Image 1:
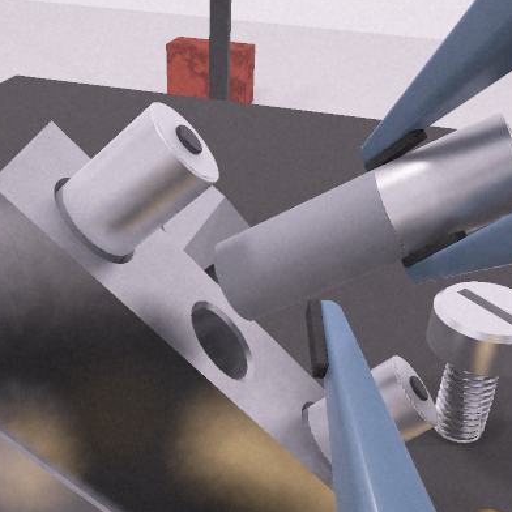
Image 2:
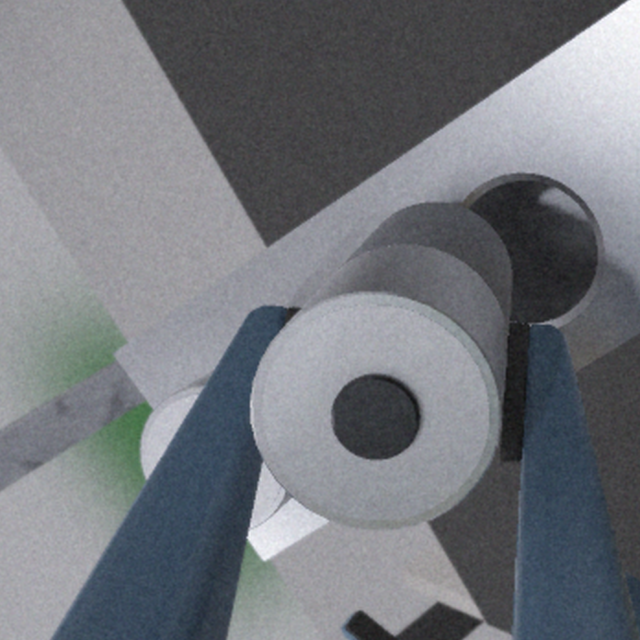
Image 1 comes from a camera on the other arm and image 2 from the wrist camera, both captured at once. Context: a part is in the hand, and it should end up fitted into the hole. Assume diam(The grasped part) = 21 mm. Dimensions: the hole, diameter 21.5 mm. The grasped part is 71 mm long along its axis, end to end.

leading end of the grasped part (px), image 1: (235, 282)
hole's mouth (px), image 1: (223, 340)
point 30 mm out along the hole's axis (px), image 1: (317, 275)
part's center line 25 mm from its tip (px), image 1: (326, 242)
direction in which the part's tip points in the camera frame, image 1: [-0.85, 0.35, 0.40]
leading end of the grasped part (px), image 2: (436, 277)
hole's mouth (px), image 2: (525, 254)
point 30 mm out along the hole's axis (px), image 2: (477, 294)
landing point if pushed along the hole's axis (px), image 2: (458, 262)
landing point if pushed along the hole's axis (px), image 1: (200, 307)

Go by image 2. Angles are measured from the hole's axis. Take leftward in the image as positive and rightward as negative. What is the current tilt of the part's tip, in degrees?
11°

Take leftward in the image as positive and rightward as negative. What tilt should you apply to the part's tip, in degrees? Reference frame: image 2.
-11°

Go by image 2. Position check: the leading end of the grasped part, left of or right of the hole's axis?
left

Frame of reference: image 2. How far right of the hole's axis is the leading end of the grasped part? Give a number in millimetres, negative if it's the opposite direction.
-10.1

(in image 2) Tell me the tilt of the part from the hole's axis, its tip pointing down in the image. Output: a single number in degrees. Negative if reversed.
1

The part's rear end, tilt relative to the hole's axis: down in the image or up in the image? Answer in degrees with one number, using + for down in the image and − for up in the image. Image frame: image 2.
-1

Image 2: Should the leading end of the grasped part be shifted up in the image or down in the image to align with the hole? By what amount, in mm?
1.4 mm up
